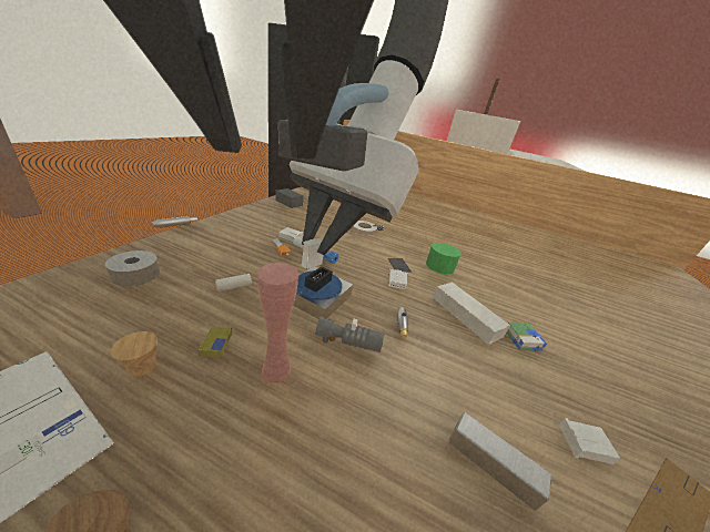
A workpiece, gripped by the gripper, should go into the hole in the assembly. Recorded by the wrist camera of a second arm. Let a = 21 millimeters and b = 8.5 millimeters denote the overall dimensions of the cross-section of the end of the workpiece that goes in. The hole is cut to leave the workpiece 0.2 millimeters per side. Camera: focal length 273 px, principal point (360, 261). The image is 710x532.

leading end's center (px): (311, 264)
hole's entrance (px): (319, 274)
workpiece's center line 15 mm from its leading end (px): (313, 251)
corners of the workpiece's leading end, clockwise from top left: (300, 265), (316, 260), (322, 264), (306, 269)
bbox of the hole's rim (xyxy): [309, 268, 329, 280]
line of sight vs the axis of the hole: 56 degrees
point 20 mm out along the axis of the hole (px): (321, 256)
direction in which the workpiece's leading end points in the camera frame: [-0.22, 0.87, 0.45]
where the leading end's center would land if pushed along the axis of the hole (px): (311, 268)
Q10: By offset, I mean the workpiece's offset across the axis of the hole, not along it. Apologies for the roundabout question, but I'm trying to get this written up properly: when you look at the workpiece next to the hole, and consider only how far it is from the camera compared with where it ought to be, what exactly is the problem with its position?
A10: It's too far from the camera
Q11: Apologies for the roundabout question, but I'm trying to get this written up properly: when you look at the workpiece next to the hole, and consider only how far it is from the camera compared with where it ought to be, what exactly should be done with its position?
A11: Move it closer to the camera
